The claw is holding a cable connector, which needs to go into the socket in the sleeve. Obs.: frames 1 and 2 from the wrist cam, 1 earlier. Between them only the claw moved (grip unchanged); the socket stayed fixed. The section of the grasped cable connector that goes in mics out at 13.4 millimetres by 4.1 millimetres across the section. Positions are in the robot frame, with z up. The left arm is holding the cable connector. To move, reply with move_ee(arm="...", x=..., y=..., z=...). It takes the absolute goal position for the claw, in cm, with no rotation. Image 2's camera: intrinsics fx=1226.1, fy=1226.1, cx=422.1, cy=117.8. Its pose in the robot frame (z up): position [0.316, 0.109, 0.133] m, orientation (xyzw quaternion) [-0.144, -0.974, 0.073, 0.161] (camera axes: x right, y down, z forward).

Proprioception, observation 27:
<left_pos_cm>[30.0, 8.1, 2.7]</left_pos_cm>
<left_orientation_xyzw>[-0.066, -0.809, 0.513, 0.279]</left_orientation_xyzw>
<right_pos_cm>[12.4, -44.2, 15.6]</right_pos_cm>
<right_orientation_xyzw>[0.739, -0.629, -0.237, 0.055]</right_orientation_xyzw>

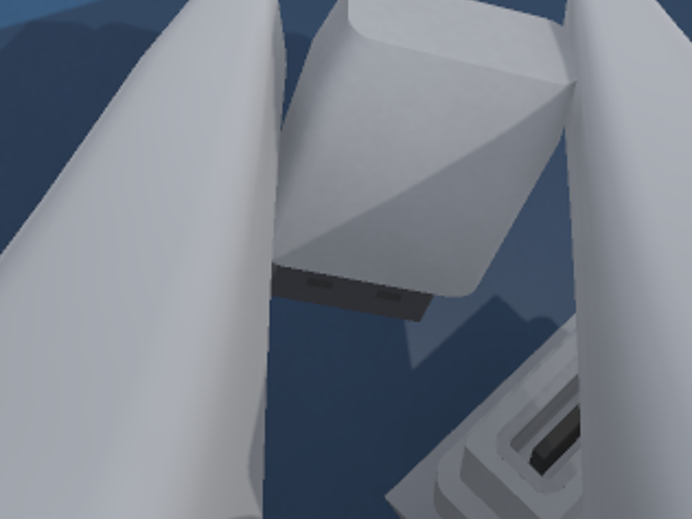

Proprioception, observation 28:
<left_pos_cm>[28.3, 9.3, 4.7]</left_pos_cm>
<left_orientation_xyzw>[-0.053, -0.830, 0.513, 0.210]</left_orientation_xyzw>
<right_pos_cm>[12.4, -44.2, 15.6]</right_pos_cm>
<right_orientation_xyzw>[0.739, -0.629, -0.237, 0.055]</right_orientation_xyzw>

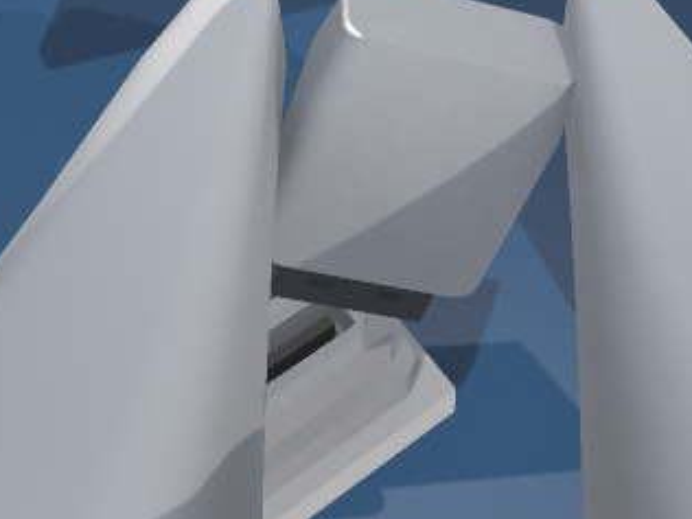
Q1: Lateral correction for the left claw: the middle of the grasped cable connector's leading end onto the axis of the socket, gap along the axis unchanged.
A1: move_ee(arm="left", x=28.8, y=9.0, z=4.5)

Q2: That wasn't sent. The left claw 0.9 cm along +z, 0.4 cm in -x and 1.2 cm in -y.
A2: move_ee(arm="left", x=27.9, y=8.1, z=5.6)

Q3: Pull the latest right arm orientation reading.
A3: [0.739, -0.629, -0.237, 0.055]

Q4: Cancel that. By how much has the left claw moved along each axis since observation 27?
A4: [-1.7, 1.2, 2.0]
